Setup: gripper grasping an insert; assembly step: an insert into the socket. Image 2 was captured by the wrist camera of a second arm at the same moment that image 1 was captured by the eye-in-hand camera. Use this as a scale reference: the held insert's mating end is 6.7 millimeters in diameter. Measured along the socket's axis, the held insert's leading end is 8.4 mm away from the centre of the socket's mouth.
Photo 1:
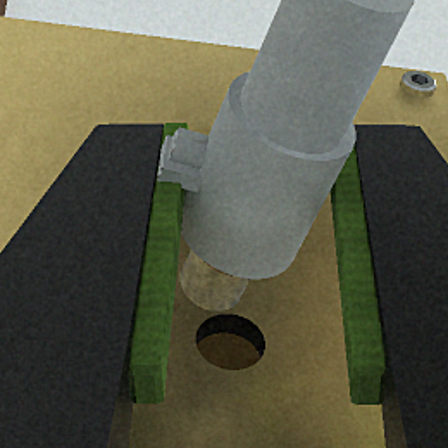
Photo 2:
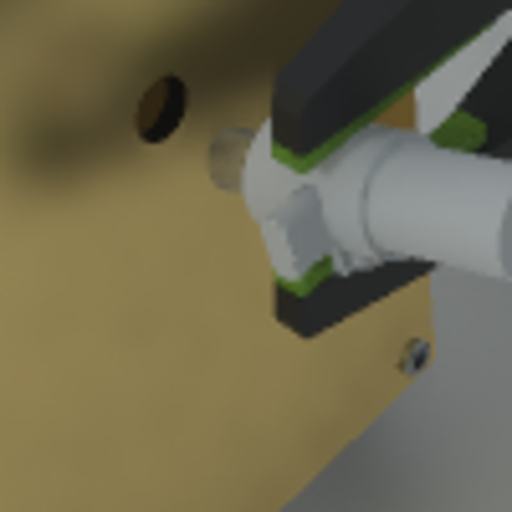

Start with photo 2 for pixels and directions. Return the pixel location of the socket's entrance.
(162, 109)

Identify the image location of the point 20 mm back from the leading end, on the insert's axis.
(376, 191)

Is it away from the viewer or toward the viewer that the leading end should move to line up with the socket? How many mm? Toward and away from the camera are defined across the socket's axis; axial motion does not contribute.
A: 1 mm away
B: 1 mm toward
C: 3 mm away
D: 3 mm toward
D

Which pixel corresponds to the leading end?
(228, 158)

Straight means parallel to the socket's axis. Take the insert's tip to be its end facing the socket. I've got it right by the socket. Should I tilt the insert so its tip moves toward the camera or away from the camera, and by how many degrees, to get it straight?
Tip toward the camera, 8°

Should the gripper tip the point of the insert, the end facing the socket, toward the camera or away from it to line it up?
Toward the camera

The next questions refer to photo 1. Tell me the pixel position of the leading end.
(209, 286)

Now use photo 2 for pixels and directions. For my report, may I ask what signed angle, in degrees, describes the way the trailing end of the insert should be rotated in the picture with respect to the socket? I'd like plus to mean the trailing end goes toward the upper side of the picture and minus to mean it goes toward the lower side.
-8°

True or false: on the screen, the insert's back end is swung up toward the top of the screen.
True

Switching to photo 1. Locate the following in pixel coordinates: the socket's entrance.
(230, 341)

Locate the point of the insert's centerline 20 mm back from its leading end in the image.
(279, 140)

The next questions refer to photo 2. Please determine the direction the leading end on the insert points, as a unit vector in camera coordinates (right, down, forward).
[-0.75, -0.17, 0.64]

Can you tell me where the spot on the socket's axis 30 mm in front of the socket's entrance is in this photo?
(389, 210)

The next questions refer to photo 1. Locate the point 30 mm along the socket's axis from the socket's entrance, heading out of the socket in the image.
(273, 115)

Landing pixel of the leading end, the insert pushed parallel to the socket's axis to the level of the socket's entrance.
(200, 342)

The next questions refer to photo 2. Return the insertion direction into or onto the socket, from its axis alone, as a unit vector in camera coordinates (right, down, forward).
[-0.78, -0.35, 0.53]

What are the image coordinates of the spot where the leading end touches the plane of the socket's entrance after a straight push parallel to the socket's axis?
(170, 131)

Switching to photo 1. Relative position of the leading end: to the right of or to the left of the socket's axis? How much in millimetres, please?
3 mm left

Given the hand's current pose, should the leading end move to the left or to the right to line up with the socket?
Right
